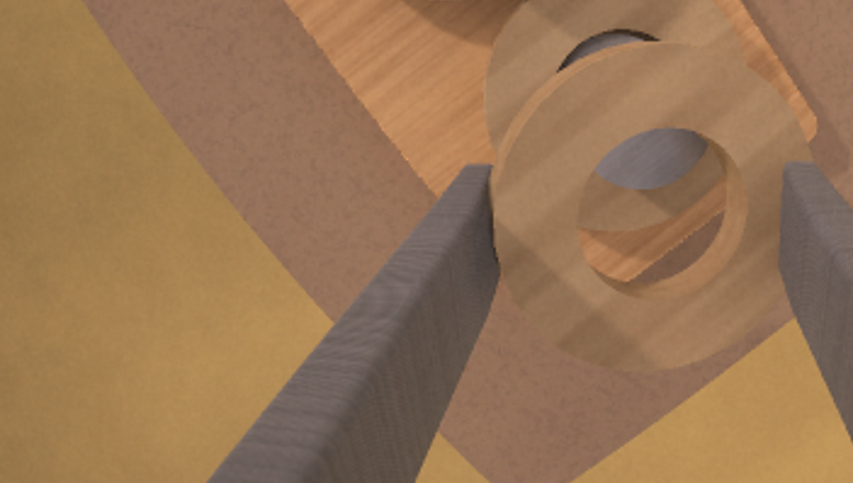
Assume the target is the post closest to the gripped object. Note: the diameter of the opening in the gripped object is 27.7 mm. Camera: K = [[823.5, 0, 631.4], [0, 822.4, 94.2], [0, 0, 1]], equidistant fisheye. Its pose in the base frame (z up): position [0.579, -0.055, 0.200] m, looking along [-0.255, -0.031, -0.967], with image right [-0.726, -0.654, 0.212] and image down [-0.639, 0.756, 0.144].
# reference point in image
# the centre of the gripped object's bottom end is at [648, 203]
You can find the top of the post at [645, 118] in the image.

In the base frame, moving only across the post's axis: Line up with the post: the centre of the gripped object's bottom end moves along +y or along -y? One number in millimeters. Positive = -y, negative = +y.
10
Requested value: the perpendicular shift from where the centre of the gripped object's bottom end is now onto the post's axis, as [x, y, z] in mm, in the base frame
[7.4, -10.2, 0.0]
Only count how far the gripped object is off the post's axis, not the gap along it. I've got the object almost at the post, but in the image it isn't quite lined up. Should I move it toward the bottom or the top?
top
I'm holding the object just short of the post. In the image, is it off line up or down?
down
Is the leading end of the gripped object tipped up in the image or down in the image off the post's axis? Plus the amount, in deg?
Down, 1°
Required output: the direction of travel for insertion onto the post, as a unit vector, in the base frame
[0.00, 0.00, -1.00]
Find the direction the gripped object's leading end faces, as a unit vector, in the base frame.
[0.05, 0.07, -1.00]
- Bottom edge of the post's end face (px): [645, 189]
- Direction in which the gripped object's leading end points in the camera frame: [-0.29, -0.12, 0.95]
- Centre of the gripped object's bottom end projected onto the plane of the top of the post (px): [637, 190]
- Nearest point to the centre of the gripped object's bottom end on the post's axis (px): [657, 127]
